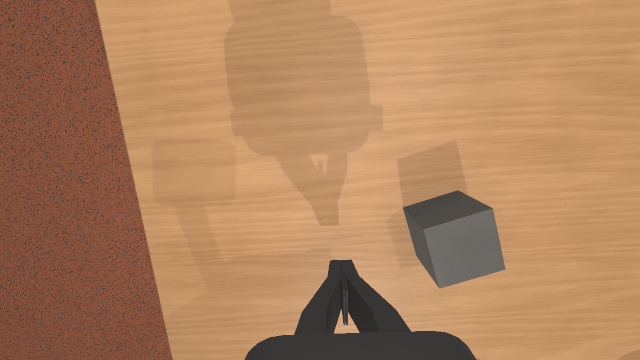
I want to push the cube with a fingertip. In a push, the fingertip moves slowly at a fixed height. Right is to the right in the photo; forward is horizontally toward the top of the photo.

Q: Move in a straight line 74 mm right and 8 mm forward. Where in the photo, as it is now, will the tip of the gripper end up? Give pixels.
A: (465, 262)

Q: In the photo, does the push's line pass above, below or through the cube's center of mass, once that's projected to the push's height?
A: Below it

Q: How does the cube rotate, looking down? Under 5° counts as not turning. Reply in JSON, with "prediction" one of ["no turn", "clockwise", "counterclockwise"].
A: {"prediction": "counterclockwise"}
